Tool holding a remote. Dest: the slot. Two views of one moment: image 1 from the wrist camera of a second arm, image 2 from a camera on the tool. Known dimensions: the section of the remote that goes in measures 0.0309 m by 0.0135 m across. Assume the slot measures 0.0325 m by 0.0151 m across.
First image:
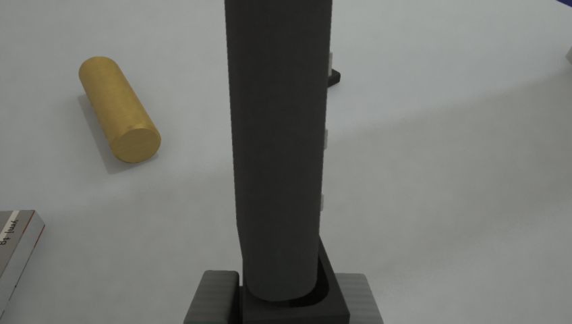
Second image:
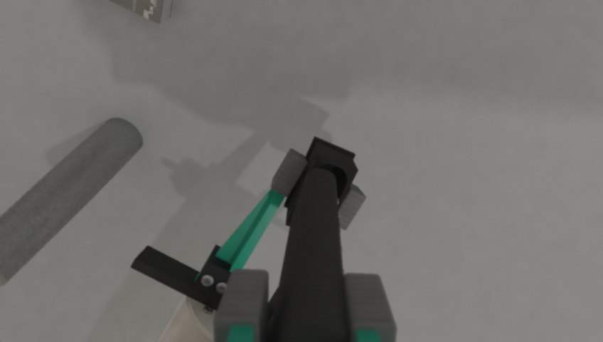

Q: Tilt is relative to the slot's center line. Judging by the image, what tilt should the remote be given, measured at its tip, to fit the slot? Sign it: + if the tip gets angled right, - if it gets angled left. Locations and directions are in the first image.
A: -1.6°
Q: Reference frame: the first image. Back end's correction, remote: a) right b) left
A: a
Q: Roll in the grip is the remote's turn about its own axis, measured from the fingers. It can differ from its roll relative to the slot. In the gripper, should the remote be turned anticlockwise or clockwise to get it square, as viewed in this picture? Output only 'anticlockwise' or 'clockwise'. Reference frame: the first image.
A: anticlockwise
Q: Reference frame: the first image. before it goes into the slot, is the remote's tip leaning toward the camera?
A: no
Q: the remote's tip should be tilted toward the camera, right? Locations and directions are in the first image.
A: yes
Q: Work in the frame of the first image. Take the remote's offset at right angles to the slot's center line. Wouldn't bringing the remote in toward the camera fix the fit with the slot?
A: No
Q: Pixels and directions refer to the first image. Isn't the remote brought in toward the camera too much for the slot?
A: Yes
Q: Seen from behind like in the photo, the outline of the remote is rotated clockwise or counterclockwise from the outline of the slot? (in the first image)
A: counterclockwise
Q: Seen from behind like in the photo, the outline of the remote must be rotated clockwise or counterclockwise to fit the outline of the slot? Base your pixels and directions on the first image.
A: clockwise
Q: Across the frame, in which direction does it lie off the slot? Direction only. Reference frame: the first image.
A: left
